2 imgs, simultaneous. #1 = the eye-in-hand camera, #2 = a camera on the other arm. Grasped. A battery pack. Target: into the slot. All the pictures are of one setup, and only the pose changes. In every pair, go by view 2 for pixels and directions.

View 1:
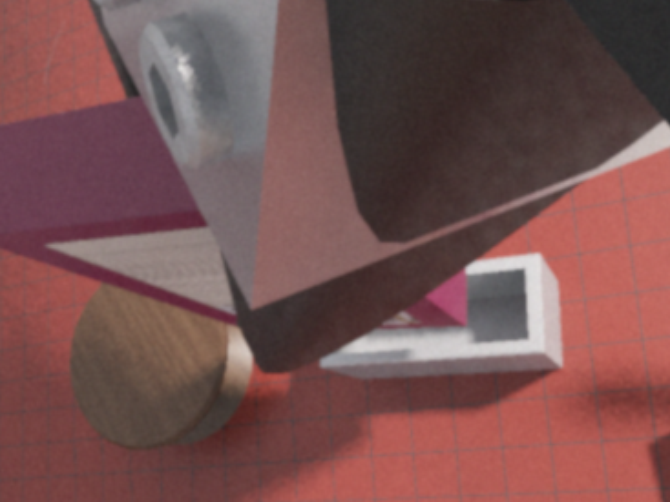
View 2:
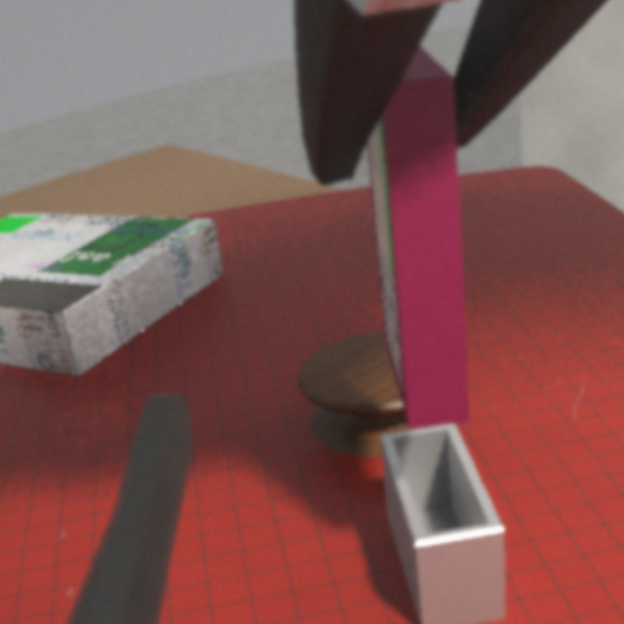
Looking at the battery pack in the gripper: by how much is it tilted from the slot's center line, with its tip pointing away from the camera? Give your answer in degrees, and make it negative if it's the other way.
+2
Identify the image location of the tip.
(424, 380)
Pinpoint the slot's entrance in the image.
(437, 477)
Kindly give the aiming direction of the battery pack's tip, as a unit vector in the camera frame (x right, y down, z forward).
[0.06, 0.81, 0.58]

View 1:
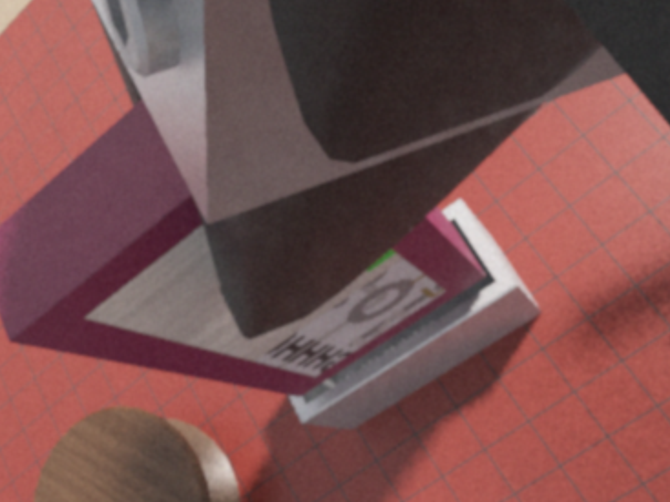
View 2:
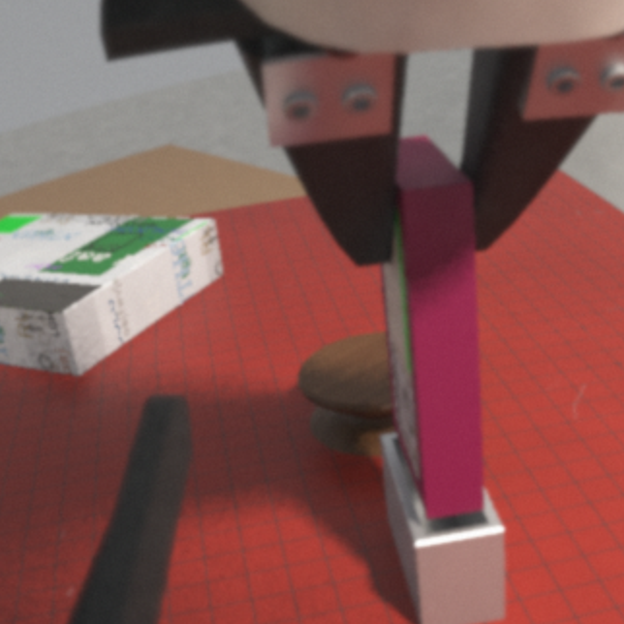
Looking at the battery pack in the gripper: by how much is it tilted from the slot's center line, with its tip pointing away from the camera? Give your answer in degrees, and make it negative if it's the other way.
0
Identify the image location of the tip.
(436, 466)
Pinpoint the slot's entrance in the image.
(437, 477)
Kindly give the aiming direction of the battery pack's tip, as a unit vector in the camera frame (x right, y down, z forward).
[0.06, 0.83, 0.56]
